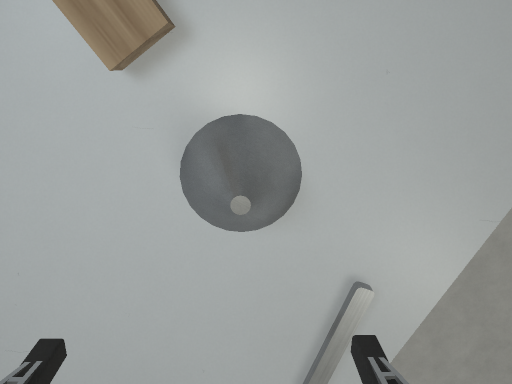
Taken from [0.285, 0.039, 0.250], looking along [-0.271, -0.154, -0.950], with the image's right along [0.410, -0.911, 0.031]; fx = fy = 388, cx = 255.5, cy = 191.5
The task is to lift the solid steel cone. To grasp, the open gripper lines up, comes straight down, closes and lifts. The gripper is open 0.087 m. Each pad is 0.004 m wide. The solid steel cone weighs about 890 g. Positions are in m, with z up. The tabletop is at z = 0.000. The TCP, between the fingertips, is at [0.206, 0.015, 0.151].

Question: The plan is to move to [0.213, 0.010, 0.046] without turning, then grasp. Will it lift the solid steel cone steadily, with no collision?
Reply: No

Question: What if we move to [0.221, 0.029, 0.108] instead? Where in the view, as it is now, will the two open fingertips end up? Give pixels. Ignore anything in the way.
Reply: [89, 231] and [310, 231]

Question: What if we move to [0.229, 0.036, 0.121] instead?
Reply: [62, 220] and [309, 220]
